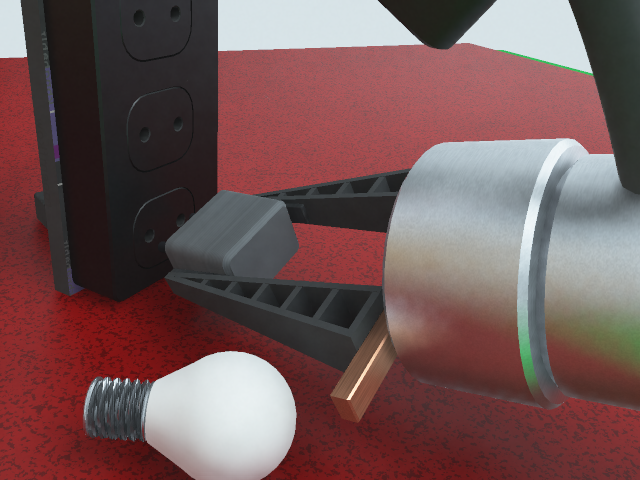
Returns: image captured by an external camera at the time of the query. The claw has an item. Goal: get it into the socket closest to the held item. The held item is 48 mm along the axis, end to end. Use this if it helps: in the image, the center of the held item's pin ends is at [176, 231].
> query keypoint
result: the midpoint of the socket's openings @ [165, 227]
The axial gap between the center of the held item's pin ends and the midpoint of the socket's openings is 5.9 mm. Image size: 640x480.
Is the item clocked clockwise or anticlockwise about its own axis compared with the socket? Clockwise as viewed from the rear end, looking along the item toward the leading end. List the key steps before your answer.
Across its leading end, its midline runs from [157, 249] to [195, 214]
Matched to the socket, that would run from [154, 241] to [197, 223]
So it's rolled about 20° anticlockwise
So: anticlockwise
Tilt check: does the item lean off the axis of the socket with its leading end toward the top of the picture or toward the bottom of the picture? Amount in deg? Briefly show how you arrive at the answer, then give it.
Leading end at [176, 231]
30 mm back along its center line: [230, 245]
If it were straight, that would be at [237, 251]
The difference has a component of 4.0 px toward the top of the picture
At about 2.61 px/mm, that's 4.0 / 2.61 = 1.5 mm
Its rear end leans asin(1.5 / 30) = 3° that way, so its leading end points toward the bottom of the picture
So: down, 3°
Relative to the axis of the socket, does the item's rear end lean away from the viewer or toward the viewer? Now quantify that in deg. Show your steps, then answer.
Leading end at [176, 231]
30 mm back along its center line: [230, 245]
If it were straight, that would be at [237, 251]
The difference has a component of 7.1 px toward the viewer
At about 1.36 px/mm, that's 7.1 / 1.36 = 5.2 mm
Its rear end leans asin(5.2 / 30) = 10° that way, so its leading end points away from the viewer
So: toward, 10°
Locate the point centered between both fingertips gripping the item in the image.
[208, 242]
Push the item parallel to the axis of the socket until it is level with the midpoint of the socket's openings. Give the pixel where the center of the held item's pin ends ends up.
[165, 228]
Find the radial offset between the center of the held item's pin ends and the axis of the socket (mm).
0.3 mm
